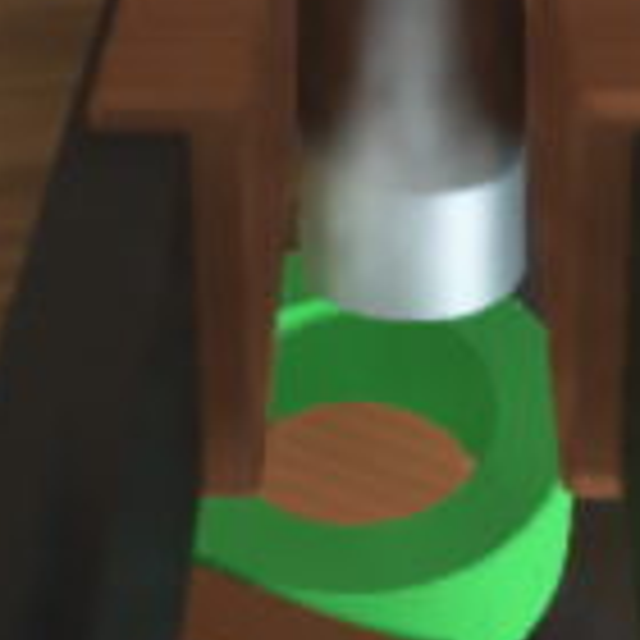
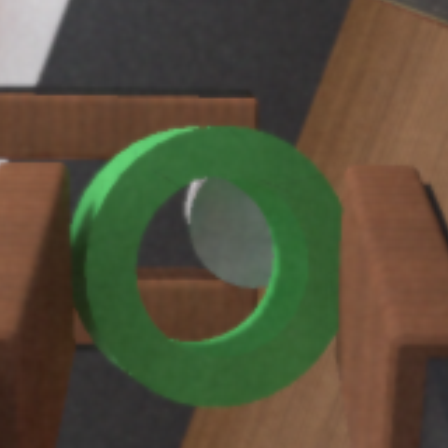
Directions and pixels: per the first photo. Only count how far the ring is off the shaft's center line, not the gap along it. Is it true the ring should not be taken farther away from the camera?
No

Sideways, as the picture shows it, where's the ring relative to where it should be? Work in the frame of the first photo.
Too far left

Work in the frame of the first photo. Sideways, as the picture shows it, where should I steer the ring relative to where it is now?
Further right

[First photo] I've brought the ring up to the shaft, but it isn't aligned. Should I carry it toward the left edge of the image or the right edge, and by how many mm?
The right edge, 3 mm

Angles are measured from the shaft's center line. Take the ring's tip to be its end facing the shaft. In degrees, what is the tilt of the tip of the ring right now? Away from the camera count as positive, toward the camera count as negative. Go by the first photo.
-18°

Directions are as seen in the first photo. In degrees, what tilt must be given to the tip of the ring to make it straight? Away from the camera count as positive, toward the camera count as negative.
+18°
